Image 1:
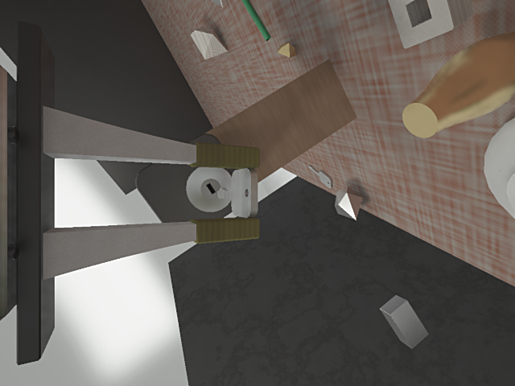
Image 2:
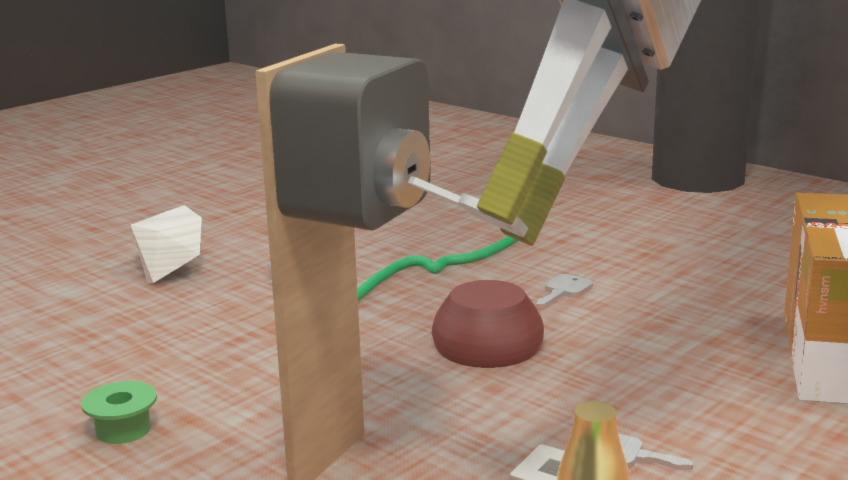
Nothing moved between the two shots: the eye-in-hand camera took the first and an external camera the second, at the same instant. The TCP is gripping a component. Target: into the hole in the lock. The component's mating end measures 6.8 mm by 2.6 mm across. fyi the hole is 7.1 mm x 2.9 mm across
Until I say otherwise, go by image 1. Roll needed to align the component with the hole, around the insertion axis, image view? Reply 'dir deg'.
ccw 34

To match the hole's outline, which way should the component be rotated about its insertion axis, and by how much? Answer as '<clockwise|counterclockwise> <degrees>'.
counterclockwise 34

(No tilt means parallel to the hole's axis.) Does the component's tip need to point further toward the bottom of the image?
No

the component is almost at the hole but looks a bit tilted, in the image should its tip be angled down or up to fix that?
its tip should be angled up.

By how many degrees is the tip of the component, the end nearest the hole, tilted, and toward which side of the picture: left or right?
13° to the left

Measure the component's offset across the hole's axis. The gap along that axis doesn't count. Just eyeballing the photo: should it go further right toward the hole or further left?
It should go further left.

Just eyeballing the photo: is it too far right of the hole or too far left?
It's too far right.

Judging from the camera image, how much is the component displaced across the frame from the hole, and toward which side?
4.9 mm toward the right

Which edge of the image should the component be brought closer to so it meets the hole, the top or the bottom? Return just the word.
top

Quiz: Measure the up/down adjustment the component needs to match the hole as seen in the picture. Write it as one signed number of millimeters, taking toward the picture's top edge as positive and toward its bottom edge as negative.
+2.7 mm
